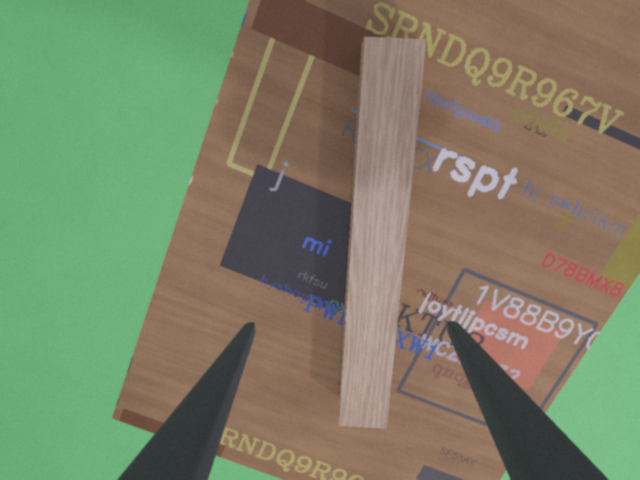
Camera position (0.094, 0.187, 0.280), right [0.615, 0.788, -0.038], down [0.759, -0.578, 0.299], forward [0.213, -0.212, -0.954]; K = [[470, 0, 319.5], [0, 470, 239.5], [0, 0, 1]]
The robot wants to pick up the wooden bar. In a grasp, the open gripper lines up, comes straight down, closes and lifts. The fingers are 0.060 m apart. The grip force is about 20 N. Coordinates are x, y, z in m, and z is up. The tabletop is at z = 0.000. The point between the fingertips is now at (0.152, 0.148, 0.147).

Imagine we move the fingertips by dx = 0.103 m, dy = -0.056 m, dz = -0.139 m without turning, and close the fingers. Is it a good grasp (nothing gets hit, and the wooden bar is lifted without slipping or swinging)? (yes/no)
yes

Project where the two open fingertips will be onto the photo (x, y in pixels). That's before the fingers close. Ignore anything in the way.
(325, 385) and (416, 385)

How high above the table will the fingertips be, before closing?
0.008 m

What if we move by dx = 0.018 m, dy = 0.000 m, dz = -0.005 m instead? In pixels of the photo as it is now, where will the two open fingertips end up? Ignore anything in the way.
(292, 360) and (475, 359)

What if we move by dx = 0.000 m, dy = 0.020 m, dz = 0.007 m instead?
(302, 303) and (510, 301)

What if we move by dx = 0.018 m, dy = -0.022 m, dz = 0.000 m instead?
(240, 403) and (421, 403)

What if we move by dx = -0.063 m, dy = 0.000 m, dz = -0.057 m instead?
(178, 147) and (327, 144)
